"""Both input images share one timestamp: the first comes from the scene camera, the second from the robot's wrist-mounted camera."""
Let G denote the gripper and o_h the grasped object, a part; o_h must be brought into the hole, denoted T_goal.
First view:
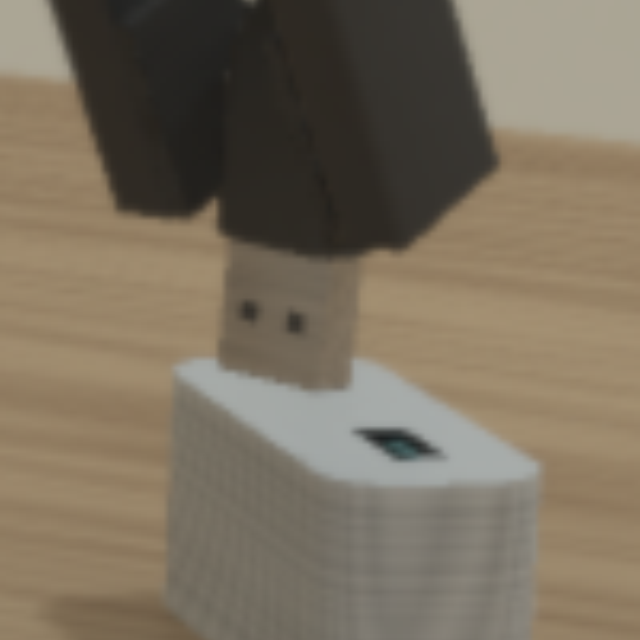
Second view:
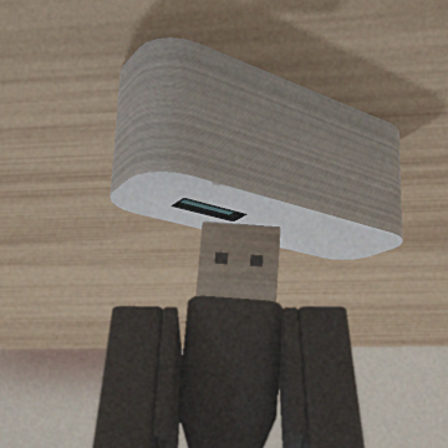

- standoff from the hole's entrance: 6 mm
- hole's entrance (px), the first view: [399, 443]
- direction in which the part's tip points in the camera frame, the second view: [0.06, -0.98, 0.21]
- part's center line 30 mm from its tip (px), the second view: [226, 424]
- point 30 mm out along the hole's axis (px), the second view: [202, 386]
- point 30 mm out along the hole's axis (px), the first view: [416, 105]

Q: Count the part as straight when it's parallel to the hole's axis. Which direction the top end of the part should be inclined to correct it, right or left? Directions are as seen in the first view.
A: It should be inclined to the left.
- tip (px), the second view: [241, 227]

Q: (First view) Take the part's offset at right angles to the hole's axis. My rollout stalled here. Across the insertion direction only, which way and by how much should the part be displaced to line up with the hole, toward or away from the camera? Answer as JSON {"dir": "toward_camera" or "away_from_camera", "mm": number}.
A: {"dir": "away_from_camera", "mm": 4}

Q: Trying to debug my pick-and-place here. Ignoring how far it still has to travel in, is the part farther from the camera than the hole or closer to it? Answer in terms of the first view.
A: Closer

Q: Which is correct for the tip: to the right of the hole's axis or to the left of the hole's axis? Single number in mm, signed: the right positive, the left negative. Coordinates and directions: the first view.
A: -11

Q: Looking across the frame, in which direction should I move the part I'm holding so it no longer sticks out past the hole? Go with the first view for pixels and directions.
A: To the right.

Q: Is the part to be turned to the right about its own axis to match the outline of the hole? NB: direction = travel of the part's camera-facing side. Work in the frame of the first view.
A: no
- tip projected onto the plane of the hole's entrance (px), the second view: [242, 189]
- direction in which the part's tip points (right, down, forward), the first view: [-0.05, 0.94, 0.33]
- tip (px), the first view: [283, 378]
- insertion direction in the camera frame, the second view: [0.02, -0.97, 0.23]
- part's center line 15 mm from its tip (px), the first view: [298, 209]
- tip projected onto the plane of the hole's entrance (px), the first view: [280, 449]
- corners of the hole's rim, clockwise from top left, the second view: [169, 206], [183, 197], [248, 214], [233, 222]
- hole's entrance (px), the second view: [209, 210]
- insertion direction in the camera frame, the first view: [-0.01, 0.95, 0.32]
